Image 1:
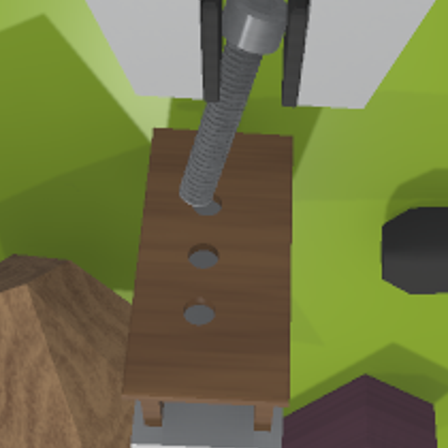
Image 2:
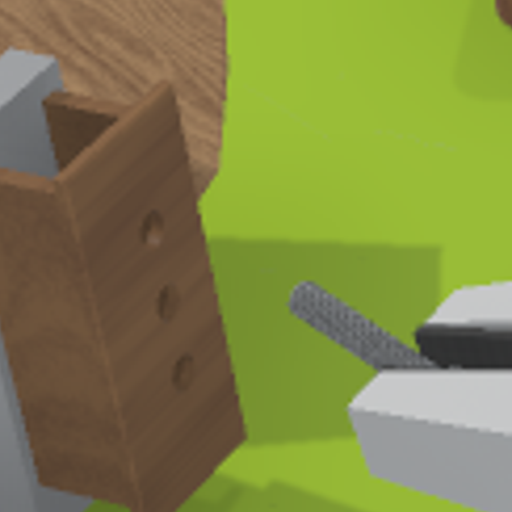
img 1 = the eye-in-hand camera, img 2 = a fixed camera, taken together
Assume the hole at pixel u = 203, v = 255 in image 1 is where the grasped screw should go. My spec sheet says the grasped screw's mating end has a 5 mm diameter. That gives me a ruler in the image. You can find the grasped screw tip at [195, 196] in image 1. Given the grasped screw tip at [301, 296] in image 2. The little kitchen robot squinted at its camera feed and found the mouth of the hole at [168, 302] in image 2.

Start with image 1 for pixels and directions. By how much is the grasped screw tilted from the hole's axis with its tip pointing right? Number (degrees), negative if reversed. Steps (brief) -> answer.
Tip at [195, 196]
20 mm back along its center line: [235, 75]
If it were straight, that would be at [191, 87]
The difference has a component of 44.4 px right
At about 7.99 px/mm, that's 44.4 / 7.99 = 5.6 mm
Its rear end leans asin(5.6 / 20) = 16° that way, so its tip points left
Answer: -16
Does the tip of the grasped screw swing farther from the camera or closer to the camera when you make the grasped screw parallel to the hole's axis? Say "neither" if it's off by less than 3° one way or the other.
farther
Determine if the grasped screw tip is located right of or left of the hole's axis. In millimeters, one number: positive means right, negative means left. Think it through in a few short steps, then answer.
Tip at [195, 196], hole at [203, 255]
Gap along the axis ≈ 20.9 mm
Pushed straight in, it lands at [197, 281]
Its miss has a component of 6.6 px left
Scale that way ≈ 6.05 px/mm
Offset = 6.6 / 6.05 = 1.1 mm
Answer: -1.1
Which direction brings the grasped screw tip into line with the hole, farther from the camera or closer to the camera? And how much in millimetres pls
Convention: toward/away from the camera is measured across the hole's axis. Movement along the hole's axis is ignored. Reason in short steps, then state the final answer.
Image 1: tip at [195, 196], hole at [203, 255]
Image 2: tip at [301, 296], hole at [168, 302]
Let g be the gap along the axis, d the offset away from image 1's camera, and s the offset to the right in image 1
s ≈ -1.1 mm
In image 1 it looks 8.5 mm out along the axis: 0.6 g + 0.8 d = 8.5
In image 2 it looks 16.3 mm out along the axis: 0.85 g + 0.36 d - 0.39 s = 16.3
Solving: g = 20.8 mm, d = -5.0 mm
Answer: farther, 5.0 mm
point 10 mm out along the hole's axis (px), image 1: [202, 216]
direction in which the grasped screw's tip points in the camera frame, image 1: [-0.33, 0.61, 0.72]
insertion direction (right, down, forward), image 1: [-0.06, 0.48, 0.87]
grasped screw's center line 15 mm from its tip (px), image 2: [384, 352]
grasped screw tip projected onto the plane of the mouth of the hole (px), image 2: [163, 266]
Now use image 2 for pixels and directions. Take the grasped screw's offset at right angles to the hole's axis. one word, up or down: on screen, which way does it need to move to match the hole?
down
